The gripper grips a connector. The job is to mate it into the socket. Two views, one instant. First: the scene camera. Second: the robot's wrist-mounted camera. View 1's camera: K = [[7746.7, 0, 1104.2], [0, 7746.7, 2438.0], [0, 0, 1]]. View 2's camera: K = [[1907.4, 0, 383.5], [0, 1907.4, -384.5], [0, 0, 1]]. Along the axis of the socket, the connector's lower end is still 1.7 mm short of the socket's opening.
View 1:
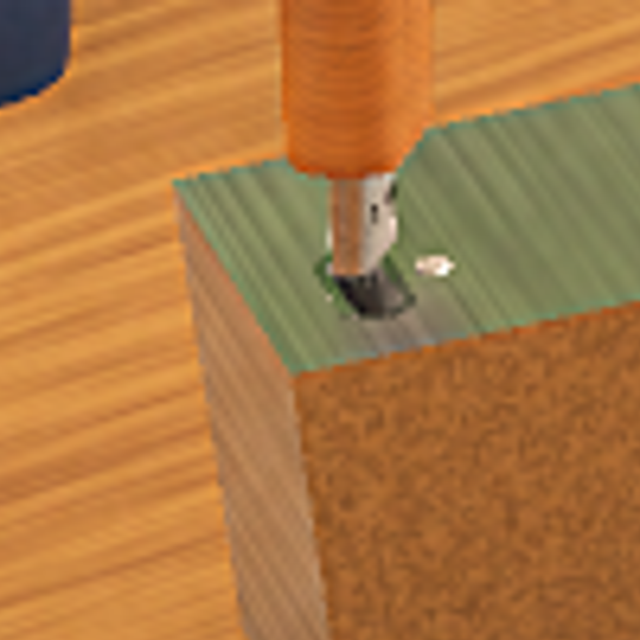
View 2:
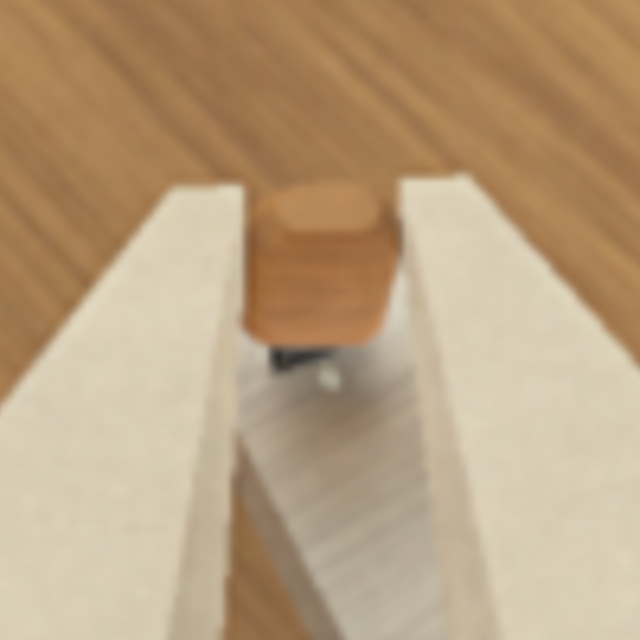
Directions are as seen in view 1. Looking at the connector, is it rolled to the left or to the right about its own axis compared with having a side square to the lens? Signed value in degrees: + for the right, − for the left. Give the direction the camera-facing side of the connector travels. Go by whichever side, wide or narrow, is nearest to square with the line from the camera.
-14.1
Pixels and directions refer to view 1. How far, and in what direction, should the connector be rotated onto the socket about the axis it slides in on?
27.4 degrees counterclockwise
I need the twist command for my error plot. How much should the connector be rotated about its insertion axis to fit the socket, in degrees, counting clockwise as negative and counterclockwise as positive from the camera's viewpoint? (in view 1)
27.4°
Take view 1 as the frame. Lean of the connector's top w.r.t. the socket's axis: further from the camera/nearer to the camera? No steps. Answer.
further
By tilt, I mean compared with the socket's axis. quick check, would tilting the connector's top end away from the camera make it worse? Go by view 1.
yes
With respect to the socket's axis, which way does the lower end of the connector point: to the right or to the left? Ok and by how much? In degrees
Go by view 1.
6.0° left
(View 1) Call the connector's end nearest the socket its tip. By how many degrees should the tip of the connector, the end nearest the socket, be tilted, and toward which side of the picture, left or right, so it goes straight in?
6.0° to the right
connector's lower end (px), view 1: (364, 257)
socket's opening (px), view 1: (364, 284)
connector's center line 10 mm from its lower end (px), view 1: (358, 93)
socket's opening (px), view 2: (307, 341)
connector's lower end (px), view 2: (308, 336)
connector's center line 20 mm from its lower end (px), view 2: (320, 261)
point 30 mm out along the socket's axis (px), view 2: (288, 203)
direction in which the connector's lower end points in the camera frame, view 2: [-0.09, 0.64, 0.76]
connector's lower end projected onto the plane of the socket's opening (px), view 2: (309, 343)
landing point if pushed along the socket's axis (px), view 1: (368, 283)
